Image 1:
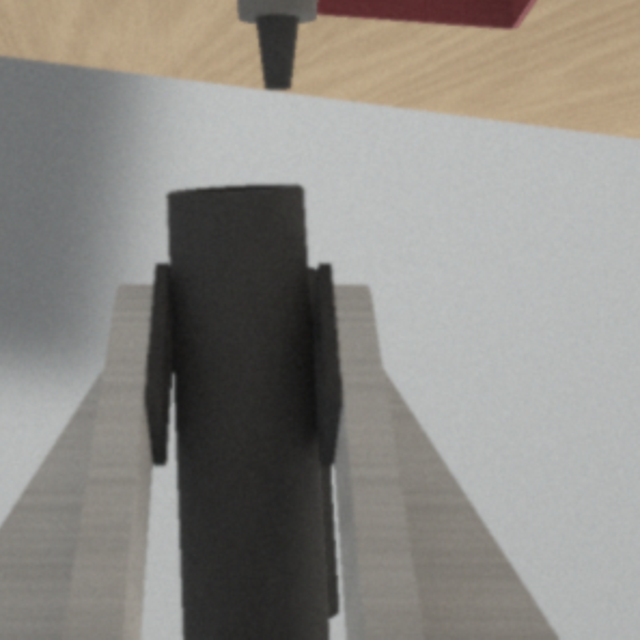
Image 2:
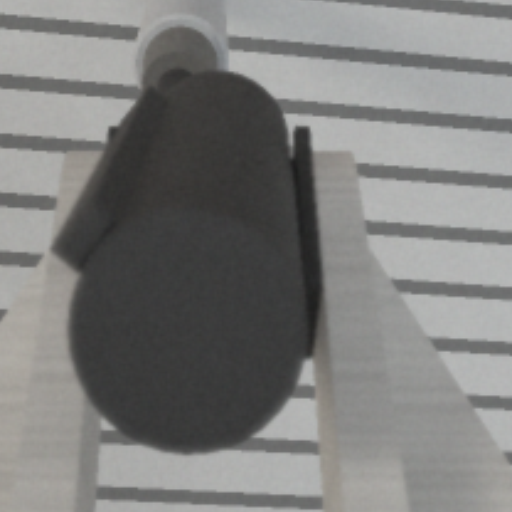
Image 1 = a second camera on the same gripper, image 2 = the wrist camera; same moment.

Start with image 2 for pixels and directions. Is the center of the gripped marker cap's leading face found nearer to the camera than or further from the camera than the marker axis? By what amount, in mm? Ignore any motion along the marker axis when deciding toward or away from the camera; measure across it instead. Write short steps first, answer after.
Image 2: leading end at (217, 142), marker at (175, 107)
Image 1: leading end at (235, 188), marker at (277, 88)
Let g be the gap along the axis, d the offset away from image 2's camera, and s the offset to the right in image 2
s ≈ 4.9 mm
In image 2 it looks 3.1 mm out along the axis: 0.28 g + 0.96 d - 0.06 s = 3.1
In image 1 it looks 11.1 mm out along the axis: 0.99 g - 0.11 d - 0.01 s = 11.1
Solving: g = 11.3 mm, d = 0.2 mm
=> further, 0.2 mm
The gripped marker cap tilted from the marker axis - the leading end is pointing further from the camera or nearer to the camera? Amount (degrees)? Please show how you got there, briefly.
If it were straight, the gripped marker cap would be seen about 18° from end-on
It's seen about 14° from end-on
Its back end leans 18 - 14 = 4° nearer to the camera, so its leading end points further from the camera
=> further, 4°
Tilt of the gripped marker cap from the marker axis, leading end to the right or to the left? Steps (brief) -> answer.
Leading end at (217, 142)
30 mm back along its center line: (202, 236)
If it were straight, that would be at (220, 262)
The difference has a component of 19.3 px to the left
At about 12.42 px/mm, that's 19.3 / 12.42 = 1.6 mm
Its back end leans asin(1.6 / 30) = 3° that way, so its leading end points to the right
=> right
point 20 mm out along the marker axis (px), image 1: (279, 269)
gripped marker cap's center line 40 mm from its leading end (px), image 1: (253, 573)
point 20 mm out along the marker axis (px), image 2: (169, 165)
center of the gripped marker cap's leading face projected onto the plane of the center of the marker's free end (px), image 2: (217, 111)
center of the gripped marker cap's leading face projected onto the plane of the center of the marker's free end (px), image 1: (235, 88)
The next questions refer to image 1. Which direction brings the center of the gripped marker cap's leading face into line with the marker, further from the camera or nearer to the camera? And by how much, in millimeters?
further, 0.5 mm
